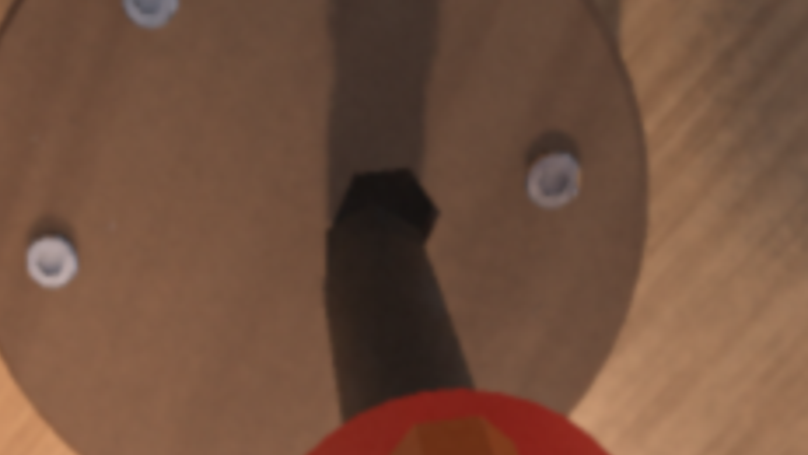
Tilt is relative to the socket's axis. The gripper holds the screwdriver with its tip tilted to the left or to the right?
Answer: The tip is tilted to the left.
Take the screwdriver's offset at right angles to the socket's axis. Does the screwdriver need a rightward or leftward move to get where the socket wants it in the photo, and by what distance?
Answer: Rightward, 1.1 mm
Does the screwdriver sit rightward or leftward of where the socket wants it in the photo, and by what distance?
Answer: Leftward, 1.1 mm
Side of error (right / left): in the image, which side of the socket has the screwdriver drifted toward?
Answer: Left
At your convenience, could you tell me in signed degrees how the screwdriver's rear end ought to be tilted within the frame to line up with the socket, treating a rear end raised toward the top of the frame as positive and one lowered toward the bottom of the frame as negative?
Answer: +3°
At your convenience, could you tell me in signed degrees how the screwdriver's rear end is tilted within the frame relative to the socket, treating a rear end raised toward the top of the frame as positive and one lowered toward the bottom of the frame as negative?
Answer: -3°
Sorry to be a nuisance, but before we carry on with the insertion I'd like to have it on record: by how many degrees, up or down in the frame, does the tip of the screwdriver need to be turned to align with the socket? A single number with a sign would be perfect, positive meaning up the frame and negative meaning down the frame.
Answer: -3°
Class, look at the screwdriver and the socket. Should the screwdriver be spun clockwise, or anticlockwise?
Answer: clockwise
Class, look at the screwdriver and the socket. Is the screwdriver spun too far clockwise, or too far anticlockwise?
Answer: anticlockwise
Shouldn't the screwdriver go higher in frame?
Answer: Yes
